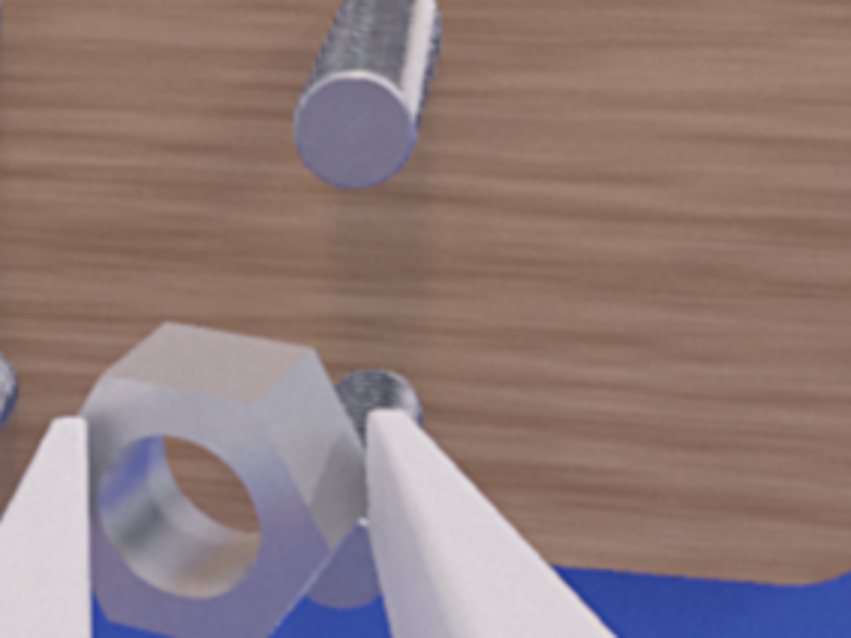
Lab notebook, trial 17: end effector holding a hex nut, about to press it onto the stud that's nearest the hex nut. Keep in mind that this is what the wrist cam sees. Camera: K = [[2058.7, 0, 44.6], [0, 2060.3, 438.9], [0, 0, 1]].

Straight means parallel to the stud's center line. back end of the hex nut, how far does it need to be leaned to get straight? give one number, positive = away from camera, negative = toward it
-4°
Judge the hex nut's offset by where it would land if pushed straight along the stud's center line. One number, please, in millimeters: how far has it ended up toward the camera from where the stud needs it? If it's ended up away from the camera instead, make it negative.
-6.1 mm
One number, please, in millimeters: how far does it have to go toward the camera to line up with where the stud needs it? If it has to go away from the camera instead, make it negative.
+6.1 mm
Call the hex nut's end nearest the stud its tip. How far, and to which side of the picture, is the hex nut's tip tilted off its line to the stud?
15° to the right
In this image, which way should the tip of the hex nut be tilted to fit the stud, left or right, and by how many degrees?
Left, 15 degrees
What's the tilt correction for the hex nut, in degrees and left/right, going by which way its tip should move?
15° left
